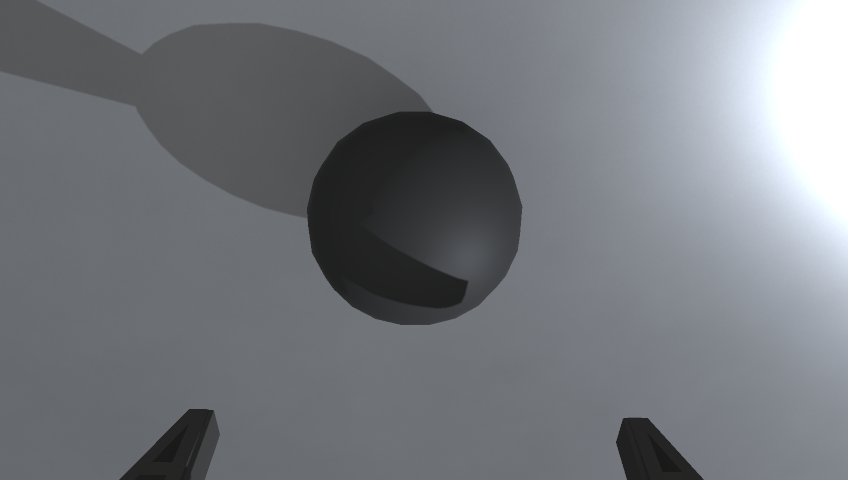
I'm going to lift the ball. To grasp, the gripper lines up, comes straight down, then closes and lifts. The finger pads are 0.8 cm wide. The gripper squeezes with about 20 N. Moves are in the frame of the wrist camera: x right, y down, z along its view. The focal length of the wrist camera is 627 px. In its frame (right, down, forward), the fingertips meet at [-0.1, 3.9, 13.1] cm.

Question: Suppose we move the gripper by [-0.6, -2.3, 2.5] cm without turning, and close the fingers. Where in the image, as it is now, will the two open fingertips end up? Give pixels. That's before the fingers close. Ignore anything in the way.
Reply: [227, 299] and [565, 306]

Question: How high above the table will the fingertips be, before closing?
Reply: 4.9 cm

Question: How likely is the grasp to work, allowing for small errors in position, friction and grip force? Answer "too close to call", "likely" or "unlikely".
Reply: unlikely

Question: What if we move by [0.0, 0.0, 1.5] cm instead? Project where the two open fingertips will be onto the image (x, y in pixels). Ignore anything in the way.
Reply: [238, 403] and [599, 410]

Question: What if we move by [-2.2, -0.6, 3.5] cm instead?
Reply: [178, 360] and [496, 366]

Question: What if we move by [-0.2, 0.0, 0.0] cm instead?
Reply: [208, 422] and [610, 429]

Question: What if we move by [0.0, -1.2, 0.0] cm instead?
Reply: [217, 365] and [619, 373]

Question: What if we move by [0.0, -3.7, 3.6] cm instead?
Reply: [262, 242] and [576, 249]
